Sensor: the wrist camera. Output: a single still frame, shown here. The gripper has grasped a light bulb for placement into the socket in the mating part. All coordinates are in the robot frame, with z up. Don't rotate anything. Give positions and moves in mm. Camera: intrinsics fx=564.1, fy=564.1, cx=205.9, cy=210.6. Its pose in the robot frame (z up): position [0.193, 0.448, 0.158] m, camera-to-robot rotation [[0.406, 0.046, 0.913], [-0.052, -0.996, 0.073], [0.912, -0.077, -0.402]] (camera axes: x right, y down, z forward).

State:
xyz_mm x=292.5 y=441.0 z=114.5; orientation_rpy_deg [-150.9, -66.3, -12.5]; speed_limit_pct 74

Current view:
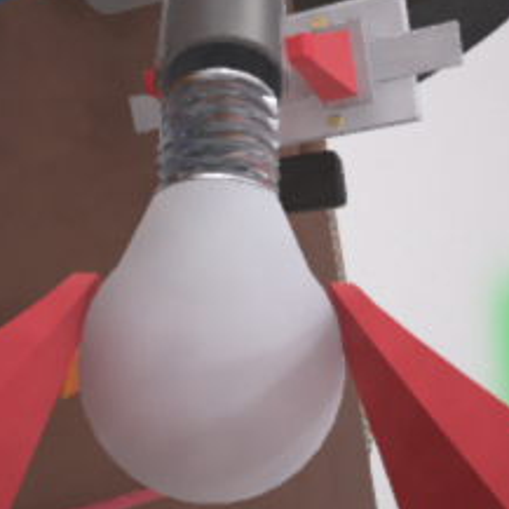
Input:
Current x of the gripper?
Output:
292.5
